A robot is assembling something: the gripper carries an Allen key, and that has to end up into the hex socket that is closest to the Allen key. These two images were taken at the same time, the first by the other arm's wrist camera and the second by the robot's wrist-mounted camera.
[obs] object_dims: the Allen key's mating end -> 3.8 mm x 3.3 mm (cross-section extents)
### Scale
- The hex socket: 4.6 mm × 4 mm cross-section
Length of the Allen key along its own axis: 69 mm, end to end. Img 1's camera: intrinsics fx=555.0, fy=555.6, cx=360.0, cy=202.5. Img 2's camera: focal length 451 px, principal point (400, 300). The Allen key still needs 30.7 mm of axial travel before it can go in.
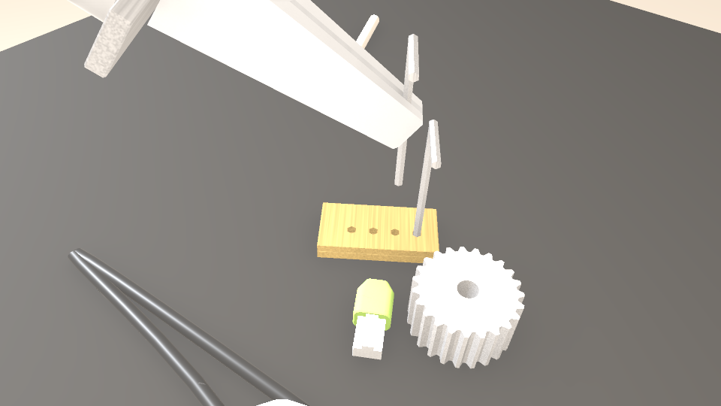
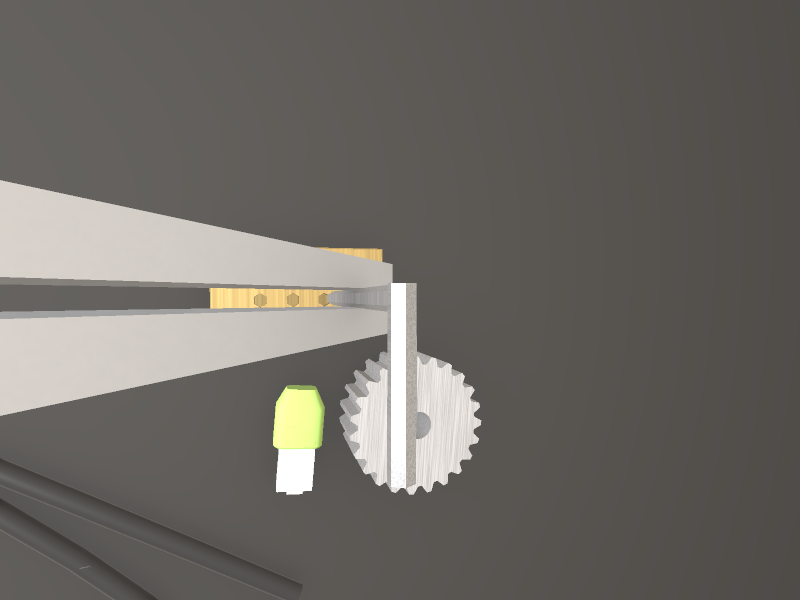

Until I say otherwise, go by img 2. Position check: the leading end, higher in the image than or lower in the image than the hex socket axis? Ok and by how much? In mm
0.6 mm higher

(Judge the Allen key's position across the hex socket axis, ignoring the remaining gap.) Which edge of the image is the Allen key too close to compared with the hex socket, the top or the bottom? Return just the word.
top

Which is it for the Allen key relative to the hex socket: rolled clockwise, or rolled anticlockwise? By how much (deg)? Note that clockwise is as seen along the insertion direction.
1° clockwise

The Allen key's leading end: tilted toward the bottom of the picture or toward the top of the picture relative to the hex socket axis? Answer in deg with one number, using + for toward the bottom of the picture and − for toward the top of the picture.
0
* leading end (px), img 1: (398, 183)
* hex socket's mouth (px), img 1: (395, 232)
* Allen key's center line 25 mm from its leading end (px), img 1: (403, 137)
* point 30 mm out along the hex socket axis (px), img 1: (400, 185)
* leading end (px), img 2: (333, 298)
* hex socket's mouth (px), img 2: (324, 299)
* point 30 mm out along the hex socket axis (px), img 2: (336, 300)
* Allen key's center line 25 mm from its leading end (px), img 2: (348, 298)
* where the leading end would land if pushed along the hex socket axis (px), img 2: (321, 297)
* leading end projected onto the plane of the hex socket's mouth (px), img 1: (393, 231)

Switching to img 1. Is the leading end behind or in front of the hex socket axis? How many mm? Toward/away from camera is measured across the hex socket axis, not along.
0.5 mm behind
